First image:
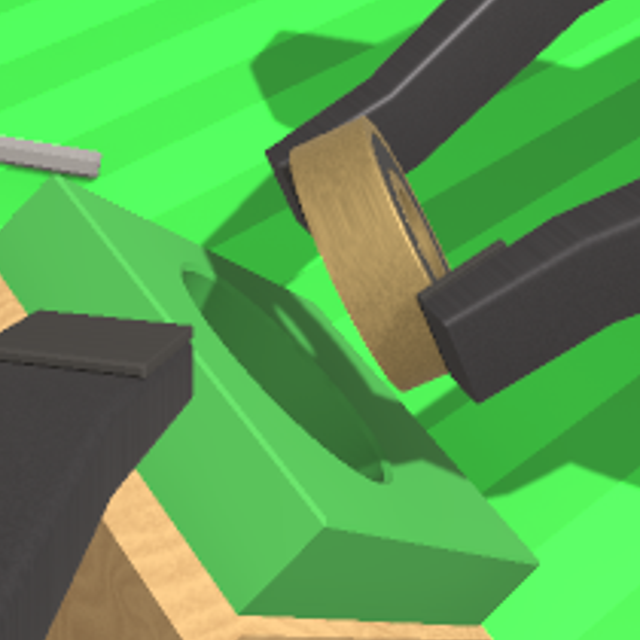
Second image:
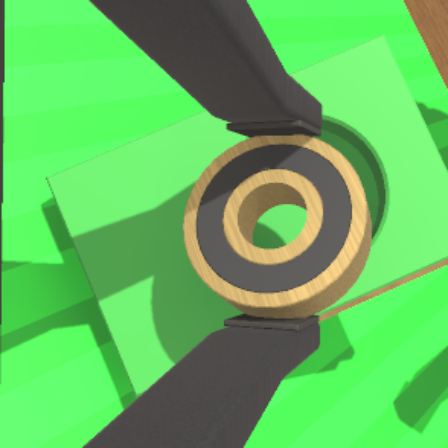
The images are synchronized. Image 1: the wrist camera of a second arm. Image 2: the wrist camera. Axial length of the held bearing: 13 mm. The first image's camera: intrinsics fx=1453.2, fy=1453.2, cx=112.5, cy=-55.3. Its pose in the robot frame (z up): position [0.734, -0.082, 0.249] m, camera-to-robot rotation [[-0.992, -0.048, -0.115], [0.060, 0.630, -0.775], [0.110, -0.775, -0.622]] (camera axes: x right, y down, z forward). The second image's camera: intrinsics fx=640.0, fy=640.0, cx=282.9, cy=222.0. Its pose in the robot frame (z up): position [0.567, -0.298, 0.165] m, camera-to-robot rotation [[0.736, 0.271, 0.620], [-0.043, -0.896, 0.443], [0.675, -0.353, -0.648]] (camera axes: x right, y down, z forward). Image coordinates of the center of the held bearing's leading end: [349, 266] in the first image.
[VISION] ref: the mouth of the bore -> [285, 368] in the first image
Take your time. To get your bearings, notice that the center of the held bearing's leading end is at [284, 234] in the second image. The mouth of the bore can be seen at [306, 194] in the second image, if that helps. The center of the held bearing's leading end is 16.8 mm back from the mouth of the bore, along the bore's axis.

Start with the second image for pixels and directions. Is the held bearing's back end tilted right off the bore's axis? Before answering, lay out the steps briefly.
Leading end at [284, 234]
10 mm back along its center line: [275, 220]
If it were straight, that would be at [285, 231]
The difference has a component of 9.9 px left
At about 4.36 px/mm, that's 9.9 / 4.36 = 2.3 mm
Its back end leans asin(2.3 / 10) = 13° that way, so its leading end points right
Answer: No

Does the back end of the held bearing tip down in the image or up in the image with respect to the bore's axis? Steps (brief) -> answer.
Leading end at [284, 234]
10 mm back along its center line: [275, 220]
If it were straight, that would be at [285, 231]
The difference has a component of 11.9 px up in the image
At about 4.34 px/mm, that's 11.9 / 4.34 = 2.7 mm
Its back end leans asin(2.7 / 10) = 16° that way, so its leading end points down in the image
Answer: Up

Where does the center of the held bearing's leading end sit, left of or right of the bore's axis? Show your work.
Leading end at [284, 234], bore at [306, 194]
Gap along the axis ≈ 16.8 mm
Pushed straight in, it lands at [283, 239]
Its miss has a component of 22.7 px left
Scale that way ≈ 3.68 px/mm
Offset = 22.7 / 3.68 = 6.2 mm
Answer: Left

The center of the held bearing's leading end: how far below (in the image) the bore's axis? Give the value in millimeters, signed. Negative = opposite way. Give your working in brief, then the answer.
Leading end at [284, 234], bore at [306, 194]
Gap along the axis ≈ 16.8 mm
Pushed straight in, it lands at [283, 239]
Its miss has a component of 44.6 px down in the image
Scale that way ≈ 3.67 px/mm
Offset = 44.6 / 3.67 = 12.2 mm
Answer: 12.2
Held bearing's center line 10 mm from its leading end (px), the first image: [404, 242]
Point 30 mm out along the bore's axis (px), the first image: [419, 231]
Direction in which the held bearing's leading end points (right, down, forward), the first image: [-0.87, 0.45, 0.20]
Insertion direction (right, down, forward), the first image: [-0.68, 0.73, 0.07]
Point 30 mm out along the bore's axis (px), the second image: [312, 177]
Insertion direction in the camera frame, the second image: [-0.01, 0.09, 1.00]
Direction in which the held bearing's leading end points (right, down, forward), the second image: [0.22, 0.36, 0.91]
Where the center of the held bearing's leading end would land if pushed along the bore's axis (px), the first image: [278, 338]

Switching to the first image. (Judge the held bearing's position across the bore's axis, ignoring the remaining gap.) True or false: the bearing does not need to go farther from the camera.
True

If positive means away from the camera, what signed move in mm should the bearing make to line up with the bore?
-13.0 mm

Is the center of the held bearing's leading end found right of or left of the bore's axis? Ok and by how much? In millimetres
Left, 4.0 mm
